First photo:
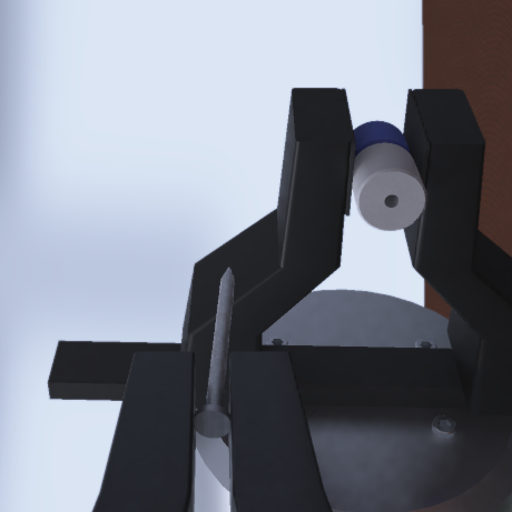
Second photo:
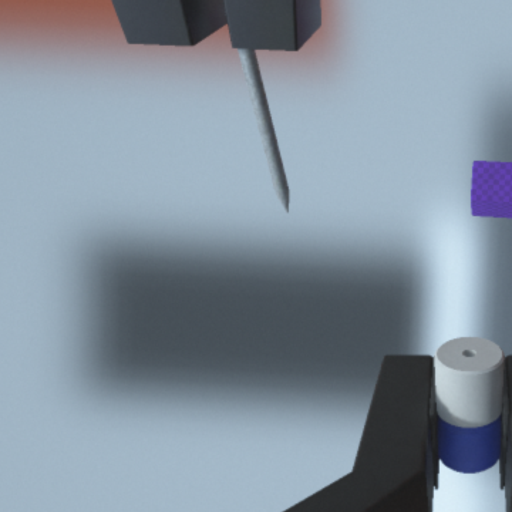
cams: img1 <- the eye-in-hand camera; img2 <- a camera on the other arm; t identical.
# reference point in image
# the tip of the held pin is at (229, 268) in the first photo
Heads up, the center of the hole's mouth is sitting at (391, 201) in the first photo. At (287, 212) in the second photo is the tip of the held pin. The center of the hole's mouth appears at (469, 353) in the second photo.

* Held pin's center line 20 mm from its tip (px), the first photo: (218, 361)
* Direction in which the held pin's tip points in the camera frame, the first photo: [0.08, -0.49, 0.87]
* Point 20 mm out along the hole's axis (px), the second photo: (469, 241)
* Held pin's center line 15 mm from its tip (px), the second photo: (260, 105)
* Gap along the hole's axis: 24.2 mm
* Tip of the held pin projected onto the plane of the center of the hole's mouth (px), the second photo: (311, 351)
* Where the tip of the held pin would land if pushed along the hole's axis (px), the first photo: (232, 195)
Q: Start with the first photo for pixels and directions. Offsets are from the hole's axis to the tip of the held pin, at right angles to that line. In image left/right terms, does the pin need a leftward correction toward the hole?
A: No
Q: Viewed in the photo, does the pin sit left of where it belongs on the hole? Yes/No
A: Yes
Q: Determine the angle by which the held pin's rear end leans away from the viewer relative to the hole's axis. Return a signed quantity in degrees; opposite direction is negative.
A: 5
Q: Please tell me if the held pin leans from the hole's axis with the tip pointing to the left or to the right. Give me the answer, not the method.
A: Right
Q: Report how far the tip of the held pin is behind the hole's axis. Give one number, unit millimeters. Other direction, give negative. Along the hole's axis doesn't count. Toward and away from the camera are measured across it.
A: -5.0
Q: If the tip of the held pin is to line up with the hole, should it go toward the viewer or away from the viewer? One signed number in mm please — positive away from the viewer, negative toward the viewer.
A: 5.0
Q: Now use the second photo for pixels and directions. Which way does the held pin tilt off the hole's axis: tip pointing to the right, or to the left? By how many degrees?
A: 3° right
